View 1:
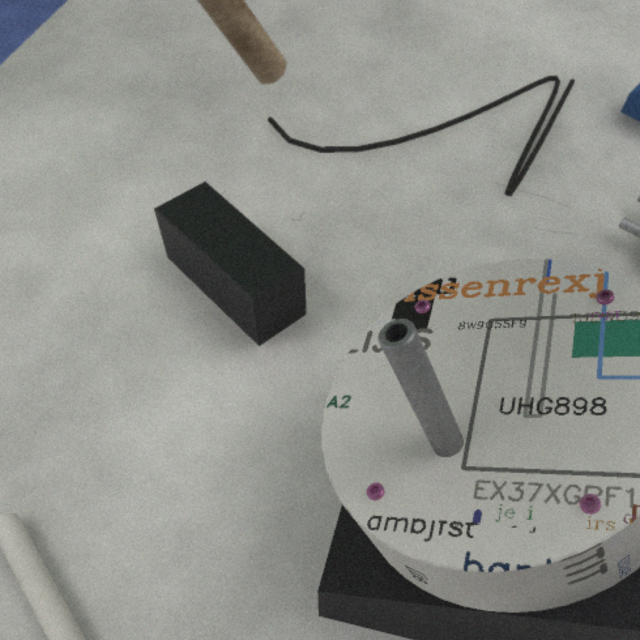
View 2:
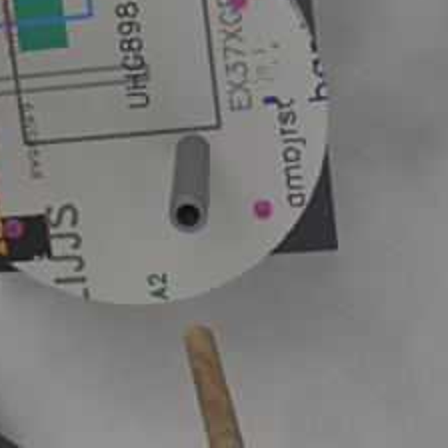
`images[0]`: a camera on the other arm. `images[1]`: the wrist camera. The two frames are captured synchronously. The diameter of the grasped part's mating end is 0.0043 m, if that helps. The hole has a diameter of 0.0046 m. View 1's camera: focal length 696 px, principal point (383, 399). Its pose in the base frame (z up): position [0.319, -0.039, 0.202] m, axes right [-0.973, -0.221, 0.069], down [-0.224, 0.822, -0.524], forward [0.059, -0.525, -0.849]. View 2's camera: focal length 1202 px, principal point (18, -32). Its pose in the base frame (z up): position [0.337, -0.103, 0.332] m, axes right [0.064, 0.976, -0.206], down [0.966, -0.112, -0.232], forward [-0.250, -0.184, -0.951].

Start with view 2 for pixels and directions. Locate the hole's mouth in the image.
(188, 215)

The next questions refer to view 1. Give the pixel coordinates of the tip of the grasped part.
(274, 74)

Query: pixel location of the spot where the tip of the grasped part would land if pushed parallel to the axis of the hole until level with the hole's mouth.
(401, 345)

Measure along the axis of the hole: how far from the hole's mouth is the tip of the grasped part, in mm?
54.1 mm

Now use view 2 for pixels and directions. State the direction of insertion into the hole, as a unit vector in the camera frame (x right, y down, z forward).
[0.16, -0.16, 0.97]

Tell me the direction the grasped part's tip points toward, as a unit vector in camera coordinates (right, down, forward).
[0.00, -0.27, 0.96]

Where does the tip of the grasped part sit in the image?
(198, 336)

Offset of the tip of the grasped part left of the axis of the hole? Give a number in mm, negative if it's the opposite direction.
-2.8

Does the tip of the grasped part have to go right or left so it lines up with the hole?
left

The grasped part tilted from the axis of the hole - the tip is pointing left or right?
left

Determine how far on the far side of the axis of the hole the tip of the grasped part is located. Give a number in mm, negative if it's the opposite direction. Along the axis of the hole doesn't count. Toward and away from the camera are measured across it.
-2.4

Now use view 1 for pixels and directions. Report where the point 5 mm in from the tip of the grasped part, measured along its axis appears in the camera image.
(250, 41)

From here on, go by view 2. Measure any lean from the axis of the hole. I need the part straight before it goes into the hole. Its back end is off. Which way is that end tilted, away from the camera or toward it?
Away from the camera.

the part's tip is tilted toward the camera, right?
yes

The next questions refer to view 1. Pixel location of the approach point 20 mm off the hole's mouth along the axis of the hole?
(359, 255)

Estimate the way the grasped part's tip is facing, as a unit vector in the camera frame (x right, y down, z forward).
[0.46, 0.44, 0.77]

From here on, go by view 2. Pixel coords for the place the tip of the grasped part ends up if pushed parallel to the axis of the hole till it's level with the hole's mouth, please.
(203, 204)

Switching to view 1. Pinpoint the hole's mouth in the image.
(396, 332)

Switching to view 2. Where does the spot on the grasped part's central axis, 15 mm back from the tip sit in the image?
(214, 400)

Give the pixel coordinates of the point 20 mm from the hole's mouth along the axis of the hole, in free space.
(185, 257)
